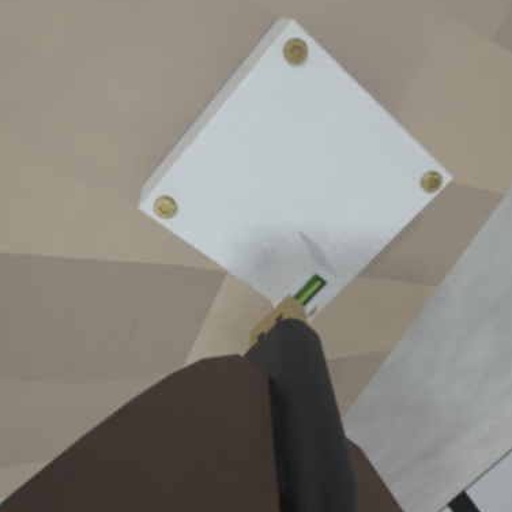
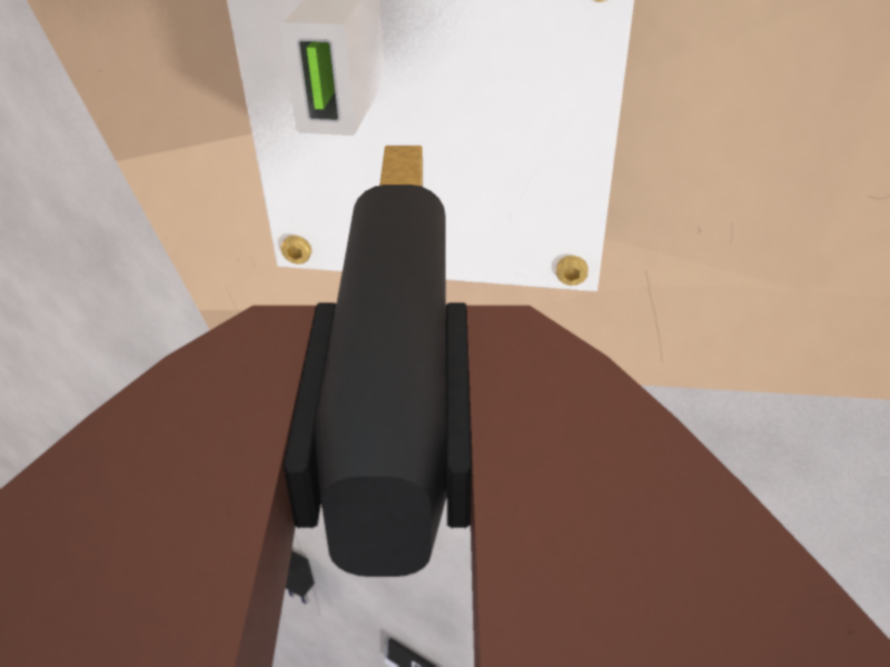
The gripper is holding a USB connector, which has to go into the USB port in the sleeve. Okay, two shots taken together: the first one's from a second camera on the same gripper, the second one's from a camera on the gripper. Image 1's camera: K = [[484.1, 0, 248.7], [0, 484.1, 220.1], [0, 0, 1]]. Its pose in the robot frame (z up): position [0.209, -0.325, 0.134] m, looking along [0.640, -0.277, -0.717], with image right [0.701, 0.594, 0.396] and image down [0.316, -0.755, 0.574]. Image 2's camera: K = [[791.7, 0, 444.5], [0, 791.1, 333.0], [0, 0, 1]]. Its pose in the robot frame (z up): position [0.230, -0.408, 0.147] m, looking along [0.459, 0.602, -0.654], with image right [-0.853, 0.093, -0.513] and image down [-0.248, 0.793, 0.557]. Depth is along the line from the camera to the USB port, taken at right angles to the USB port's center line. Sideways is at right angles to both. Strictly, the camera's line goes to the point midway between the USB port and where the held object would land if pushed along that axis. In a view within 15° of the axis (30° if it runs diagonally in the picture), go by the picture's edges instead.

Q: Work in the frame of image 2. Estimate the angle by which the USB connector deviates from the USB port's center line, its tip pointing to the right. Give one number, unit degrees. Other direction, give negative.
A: -8
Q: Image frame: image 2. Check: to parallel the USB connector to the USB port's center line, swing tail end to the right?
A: No
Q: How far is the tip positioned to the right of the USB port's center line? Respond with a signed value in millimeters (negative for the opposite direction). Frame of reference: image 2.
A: 17
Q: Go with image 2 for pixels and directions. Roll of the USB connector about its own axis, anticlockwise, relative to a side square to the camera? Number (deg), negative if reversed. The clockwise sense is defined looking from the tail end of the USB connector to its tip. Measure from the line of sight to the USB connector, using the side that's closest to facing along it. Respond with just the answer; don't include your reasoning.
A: 6
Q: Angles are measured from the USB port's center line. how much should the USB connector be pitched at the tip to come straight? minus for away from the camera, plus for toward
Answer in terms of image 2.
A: +5°
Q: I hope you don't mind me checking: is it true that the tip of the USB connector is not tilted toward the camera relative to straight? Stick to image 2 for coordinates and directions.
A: Yes
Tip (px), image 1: [276, 319]
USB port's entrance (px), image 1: [306, 293]
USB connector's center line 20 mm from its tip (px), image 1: [283, 380]
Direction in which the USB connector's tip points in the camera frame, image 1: [0.00, -0.31, 0.95]
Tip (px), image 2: [405, 190]
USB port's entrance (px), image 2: [319, 81]
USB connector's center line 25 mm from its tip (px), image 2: [395, 316]
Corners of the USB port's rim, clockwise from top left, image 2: [299, 40], [329, 41], [338, 120], [309, 118]
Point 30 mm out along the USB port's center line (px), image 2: [250, 176]
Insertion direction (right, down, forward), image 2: [0.16, -0.63, 0.76]
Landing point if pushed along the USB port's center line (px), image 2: [444, 92]
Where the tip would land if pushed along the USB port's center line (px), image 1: [256, 253]
